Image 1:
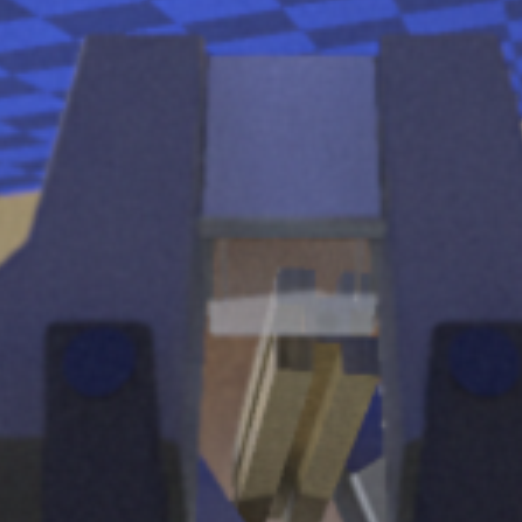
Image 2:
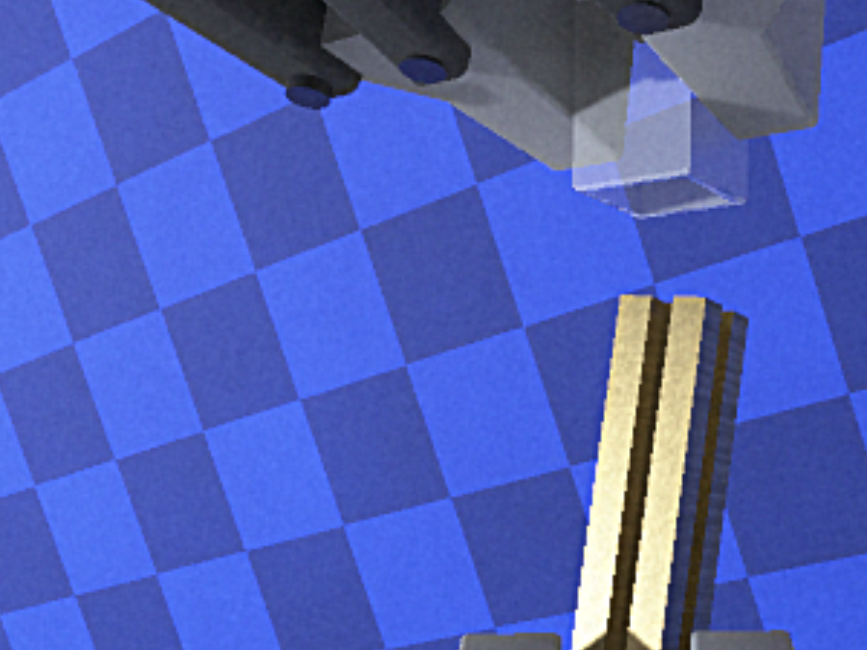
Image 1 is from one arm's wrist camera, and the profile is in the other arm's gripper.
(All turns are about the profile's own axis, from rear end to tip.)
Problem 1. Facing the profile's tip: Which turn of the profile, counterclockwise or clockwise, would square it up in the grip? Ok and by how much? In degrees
counterclockwise, 31°
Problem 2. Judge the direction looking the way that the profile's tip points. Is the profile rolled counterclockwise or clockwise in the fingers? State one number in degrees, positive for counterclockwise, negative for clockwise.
31
